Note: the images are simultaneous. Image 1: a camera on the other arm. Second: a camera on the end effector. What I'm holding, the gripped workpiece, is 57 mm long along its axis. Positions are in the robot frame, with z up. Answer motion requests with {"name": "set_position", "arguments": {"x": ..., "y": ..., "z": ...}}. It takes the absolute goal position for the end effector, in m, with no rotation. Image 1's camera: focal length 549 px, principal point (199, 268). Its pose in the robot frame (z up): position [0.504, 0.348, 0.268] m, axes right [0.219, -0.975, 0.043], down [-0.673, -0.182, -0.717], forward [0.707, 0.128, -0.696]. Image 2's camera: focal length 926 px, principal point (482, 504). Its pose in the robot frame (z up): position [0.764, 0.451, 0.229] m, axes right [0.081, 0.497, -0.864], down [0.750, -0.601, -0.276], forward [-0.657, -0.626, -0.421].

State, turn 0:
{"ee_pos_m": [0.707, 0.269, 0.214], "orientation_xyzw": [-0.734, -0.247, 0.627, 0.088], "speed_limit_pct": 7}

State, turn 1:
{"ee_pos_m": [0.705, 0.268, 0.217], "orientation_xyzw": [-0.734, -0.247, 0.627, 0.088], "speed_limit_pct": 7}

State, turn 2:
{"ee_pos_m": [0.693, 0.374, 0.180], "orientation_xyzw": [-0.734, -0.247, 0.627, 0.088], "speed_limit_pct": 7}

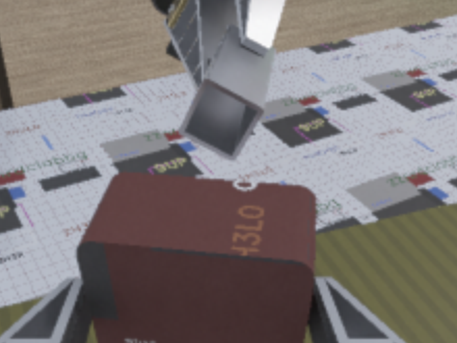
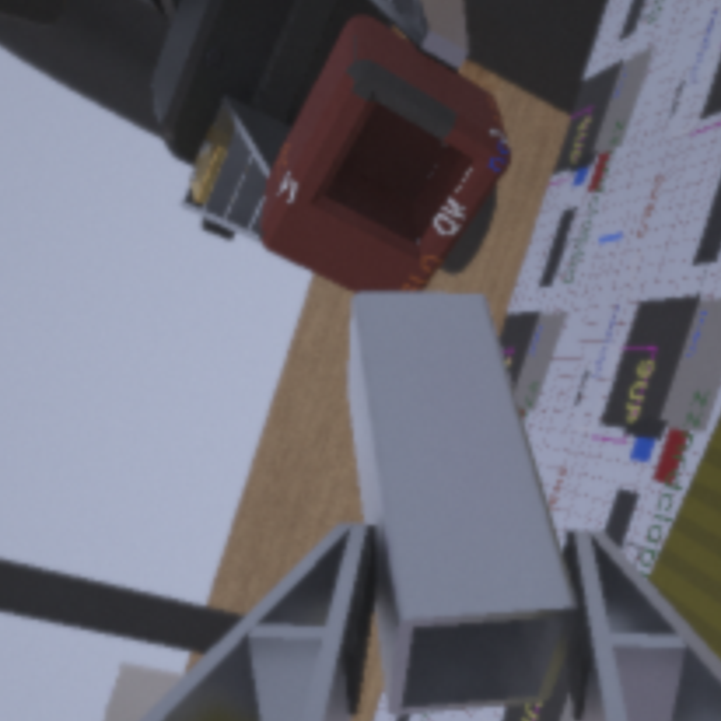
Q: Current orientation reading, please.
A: [-0.734, -0.247, 0.627, 0.088]

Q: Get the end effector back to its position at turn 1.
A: {"name": "set_position", "arguments": {"x": 0.705, "y": 0.268, "z": 0.217}}
